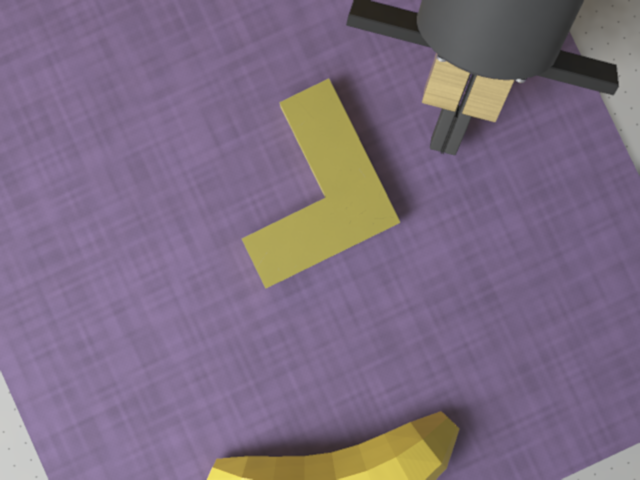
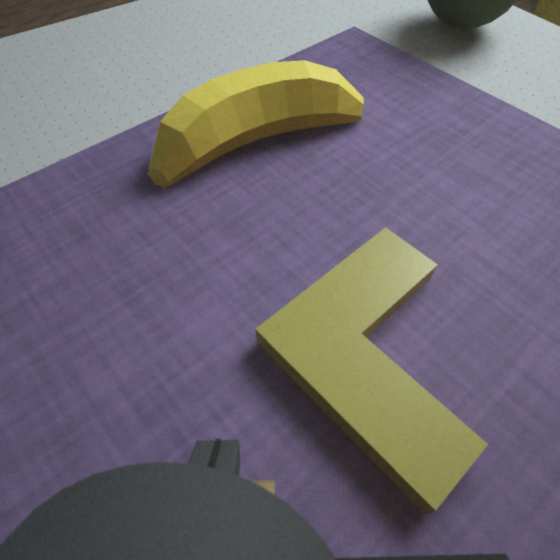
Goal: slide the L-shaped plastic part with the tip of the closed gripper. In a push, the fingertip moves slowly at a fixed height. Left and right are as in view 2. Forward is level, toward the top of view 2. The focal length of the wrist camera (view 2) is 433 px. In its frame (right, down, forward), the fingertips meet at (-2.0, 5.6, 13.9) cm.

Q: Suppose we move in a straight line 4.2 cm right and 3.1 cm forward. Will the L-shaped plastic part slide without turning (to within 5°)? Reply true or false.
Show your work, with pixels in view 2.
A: The push goes from (218, 453) to (341, 363).
In view 2, it goes mostly right.
The center of mass is at (365, 345).
The push's line passes through the center of mass.
Pushing right, through the center of mass, slides it with almost no turn.
Answer: true

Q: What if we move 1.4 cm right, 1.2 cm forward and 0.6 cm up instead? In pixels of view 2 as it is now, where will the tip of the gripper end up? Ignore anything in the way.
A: (261, 408)

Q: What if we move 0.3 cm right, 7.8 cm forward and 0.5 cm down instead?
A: (241, 267)
